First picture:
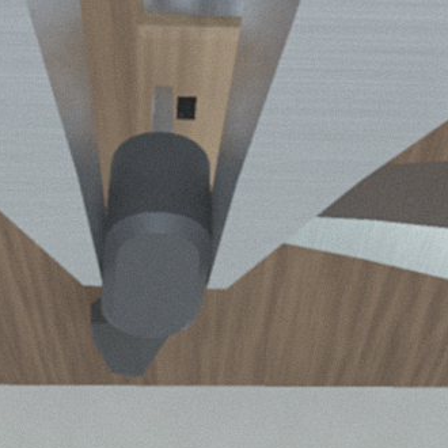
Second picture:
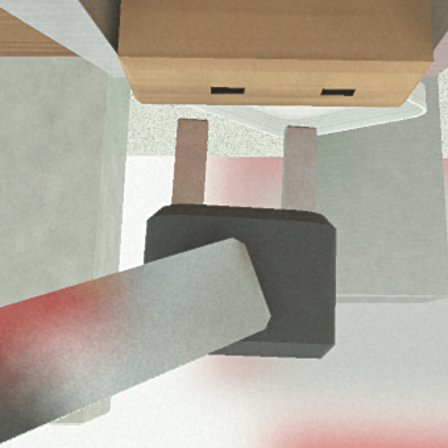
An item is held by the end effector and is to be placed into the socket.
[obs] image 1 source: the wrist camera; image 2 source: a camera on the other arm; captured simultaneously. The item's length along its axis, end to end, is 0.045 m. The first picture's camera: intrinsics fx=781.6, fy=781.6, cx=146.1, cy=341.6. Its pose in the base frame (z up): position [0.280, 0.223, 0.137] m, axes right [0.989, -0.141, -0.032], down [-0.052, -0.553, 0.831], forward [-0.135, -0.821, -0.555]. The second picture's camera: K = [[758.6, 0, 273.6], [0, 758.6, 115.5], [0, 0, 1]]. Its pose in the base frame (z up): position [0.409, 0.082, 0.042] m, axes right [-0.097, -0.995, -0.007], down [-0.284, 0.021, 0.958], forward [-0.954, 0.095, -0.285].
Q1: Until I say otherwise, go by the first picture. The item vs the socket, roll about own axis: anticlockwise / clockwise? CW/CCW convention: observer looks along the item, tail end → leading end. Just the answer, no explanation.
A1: clockwise

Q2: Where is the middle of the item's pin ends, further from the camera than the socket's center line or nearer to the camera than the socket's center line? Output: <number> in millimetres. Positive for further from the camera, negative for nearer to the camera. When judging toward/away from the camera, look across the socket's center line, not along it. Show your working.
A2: The first picture: leading end at (157, 136), socket at (184, 144)
The second picture: leading end at (247, 124), socket at (283, 91)
Let g be the gap along the axis, d the offset away from the first picture's camera, and s the offset to the right in the first picture
s ≈ -6.2 mm
In the first picture it looks -1.8 mm out along the axis: 0.68 g + 0.74 d + 0.02 s = -1.8
In the second picture it looks 6.7 mm out along the axis: 0.95 g + 0.02 d - 0.31 s = 6.7
Solving: g = 5.2 mm, d = -7.0 mm
So: -7.0

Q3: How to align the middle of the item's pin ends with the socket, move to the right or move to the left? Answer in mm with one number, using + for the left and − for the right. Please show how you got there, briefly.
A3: Leading end at (157, 136), socket at (184, 144)
Gap along the axis ≈ 5.1 mm
Pushed straight in, it lands at (158, 121)
Its miss has a component of 26.2 px to the left
Scale that way ≈ 4.24 px/mm
Offset = 26.2 / 4.24 = 6.2 mm
So: -6.2

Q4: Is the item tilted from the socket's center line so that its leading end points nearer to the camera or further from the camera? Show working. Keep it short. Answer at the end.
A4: If it were straight, the item would be seen about 42° from end-on
It's seen about 40° from end-on
Its tail end leans 42 - 40 = 2° nearer to the camera, so its leading end points further from the camera
So: further
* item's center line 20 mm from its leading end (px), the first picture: (156, 198)
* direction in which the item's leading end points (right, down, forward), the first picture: [0.03, -0.81, 0.58]
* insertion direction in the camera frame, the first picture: [0.03, -0.84, 0.55]
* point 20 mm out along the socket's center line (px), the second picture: (283, 190)
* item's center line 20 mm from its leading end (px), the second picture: (242, 221)
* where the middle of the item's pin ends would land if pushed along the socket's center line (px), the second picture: (247, 100)

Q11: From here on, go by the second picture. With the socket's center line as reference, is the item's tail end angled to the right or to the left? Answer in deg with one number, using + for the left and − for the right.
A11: 2

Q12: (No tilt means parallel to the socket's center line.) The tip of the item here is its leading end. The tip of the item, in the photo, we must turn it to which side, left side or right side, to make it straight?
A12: left

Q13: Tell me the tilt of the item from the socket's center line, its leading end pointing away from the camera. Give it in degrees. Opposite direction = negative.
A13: 1
